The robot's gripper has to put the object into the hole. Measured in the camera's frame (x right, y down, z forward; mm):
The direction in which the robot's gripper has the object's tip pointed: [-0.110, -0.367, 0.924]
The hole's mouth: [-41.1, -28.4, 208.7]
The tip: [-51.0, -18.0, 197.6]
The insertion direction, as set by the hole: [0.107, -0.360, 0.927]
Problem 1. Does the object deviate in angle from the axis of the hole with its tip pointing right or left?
left
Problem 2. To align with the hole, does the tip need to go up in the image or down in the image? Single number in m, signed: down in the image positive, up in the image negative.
-0.0056
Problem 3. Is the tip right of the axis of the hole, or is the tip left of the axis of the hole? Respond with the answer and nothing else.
left
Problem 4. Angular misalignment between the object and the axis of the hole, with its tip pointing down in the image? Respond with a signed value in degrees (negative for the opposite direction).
0
